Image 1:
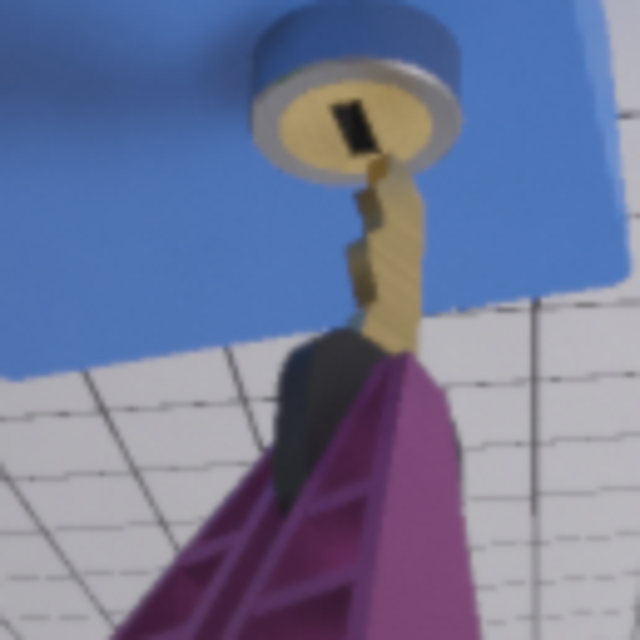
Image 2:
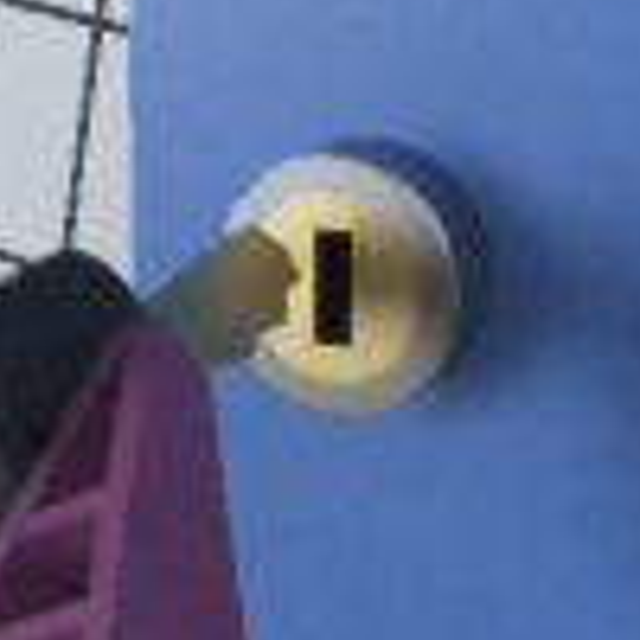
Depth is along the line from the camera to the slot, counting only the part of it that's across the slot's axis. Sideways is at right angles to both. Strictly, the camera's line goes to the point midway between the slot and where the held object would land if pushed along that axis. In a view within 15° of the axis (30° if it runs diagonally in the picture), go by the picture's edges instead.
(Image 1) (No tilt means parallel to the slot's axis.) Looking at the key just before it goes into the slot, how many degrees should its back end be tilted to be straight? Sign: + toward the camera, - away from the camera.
-4°

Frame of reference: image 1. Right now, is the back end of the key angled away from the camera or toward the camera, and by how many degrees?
Toward the camera, 4 degrees

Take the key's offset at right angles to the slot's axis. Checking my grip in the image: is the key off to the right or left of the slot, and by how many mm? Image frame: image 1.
Right, 3 mm

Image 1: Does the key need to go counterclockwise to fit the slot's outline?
No

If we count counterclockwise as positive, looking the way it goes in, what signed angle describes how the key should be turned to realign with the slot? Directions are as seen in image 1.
-26°

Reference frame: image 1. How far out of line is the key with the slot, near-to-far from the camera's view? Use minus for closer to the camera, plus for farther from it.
+1 mm

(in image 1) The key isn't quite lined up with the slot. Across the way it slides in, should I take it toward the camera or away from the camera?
toward

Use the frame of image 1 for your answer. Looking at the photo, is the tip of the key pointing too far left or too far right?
It's pointing too far right.

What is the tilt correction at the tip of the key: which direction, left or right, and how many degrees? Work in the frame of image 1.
Left, 4°

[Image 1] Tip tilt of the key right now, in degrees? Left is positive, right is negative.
-4°
